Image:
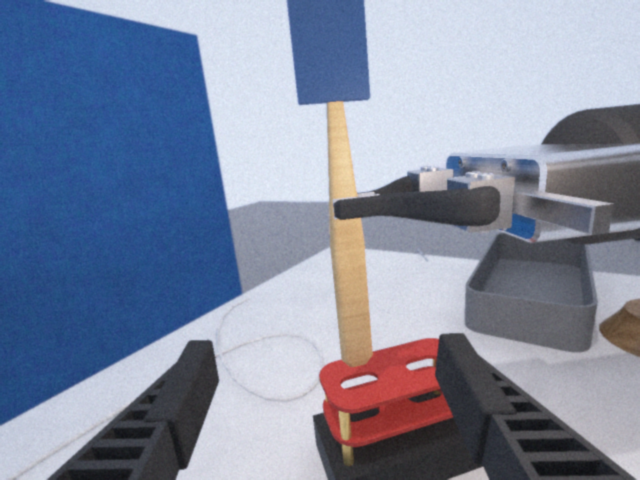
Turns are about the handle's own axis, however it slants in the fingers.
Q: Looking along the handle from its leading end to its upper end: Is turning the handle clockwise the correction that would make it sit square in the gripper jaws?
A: no
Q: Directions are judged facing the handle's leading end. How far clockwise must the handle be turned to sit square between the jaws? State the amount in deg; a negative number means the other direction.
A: -8.2
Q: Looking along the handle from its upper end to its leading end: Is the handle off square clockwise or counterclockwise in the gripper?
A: counterclockwise
